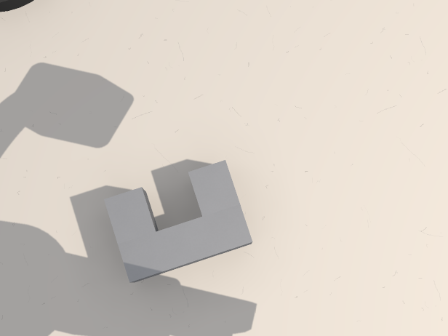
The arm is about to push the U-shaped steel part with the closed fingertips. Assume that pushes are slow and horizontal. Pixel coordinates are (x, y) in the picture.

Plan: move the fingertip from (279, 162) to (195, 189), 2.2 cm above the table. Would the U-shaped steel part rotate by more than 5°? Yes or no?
Yes
